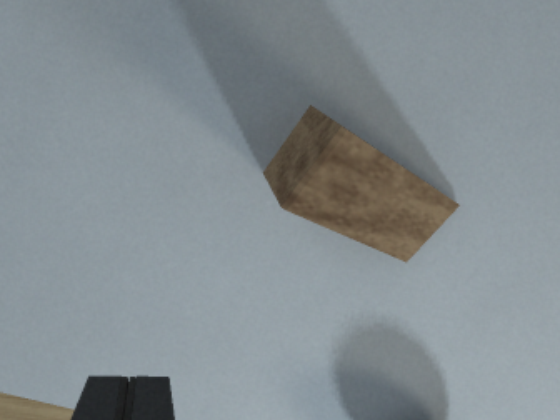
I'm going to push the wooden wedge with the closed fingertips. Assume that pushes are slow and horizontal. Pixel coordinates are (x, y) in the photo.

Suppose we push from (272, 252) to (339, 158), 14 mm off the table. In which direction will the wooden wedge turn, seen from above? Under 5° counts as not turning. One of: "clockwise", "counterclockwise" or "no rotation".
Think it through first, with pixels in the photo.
In the photo, it goes mostly up.
The center of mass is at (350, 185).
The push's line passes left of the center of mass.
Pushing up, left of the center of mass, turns it clockwise.
Answer: clockwise
